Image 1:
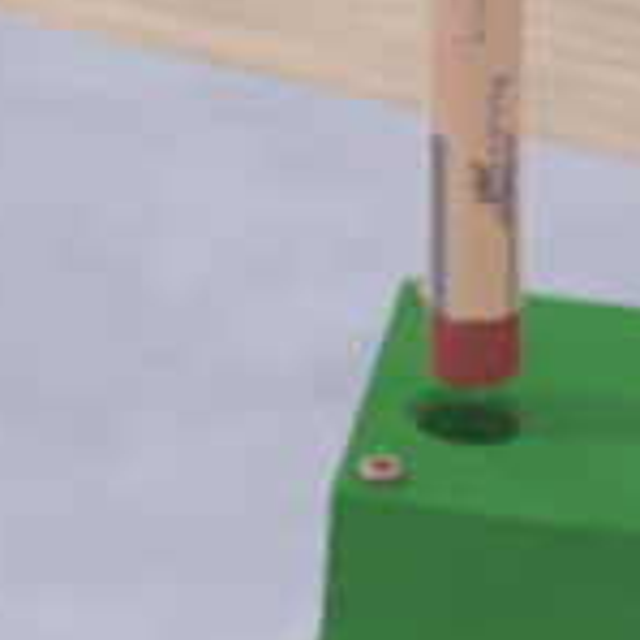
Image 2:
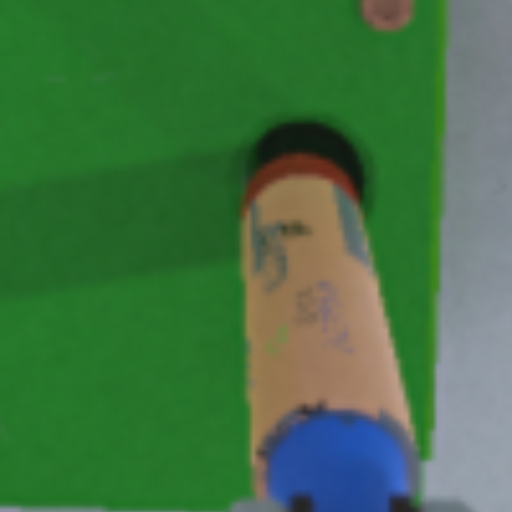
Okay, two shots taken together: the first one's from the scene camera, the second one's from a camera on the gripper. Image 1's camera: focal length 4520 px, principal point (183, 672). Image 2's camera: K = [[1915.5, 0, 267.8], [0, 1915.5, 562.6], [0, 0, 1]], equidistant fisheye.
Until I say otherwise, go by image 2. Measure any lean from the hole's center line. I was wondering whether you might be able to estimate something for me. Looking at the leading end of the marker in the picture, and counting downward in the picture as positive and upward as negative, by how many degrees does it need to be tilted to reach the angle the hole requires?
+6°

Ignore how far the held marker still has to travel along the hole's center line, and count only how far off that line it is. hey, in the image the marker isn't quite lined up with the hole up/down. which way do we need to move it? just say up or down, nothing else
up

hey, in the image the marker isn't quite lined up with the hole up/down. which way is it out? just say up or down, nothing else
down

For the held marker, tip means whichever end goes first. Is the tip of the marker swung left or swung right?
It's swung left.

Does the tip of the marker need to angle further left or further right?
Further right

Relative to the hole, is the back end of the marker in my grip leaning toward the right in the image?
Yes
